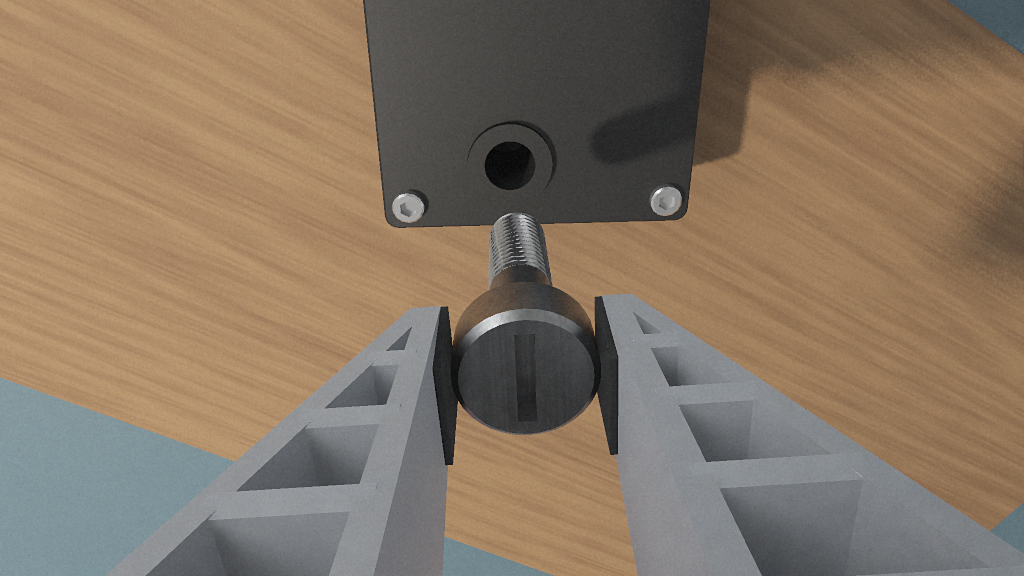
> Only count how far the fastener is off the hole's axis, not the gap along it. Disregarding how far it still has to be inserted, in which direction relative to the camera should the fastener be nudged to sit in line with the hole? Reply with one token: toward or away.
toward
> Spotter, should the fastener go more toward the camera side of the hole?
Yes
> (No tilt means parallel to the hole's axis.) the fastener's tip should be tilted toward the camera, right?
yes
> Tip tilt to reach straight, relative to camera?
2° toward the camera.
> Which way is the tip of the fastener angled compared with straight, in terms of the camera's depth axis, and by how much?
Away from the camera, 2°
